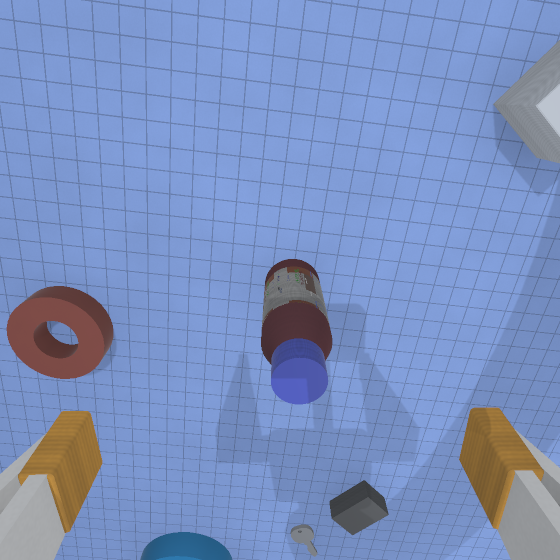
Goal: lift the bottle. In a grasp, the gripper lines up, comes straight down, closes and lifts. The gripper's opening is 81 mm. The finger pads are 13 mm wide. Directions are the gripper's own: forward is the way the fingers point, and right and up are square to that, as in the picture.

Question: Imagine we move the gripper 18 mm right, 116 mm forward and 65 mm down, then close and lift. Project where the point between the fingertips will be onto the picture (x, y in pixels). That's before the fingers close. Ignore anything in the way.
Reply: (314, 366)

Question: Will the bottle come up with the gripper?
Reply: Yes.

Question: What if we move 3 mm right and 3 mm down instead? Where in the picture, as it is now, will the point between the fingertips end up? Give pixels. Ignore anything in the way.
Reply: (293, 446)

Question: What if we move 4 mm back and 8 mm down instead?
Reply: (283, 476)

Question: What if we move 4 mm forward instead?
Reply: (280, 421)

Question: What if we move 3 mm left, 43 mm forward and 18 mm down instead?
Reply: (272, 381)

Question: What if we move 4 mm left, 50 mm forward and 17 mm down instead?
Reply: (267, 366)

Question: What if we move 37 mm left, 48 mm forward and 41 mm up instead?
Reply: (150, 203)

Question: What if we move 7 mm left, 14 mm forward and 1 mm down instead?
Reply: (251, 398)

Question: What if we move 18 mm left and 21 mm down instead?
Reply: (208, 503)
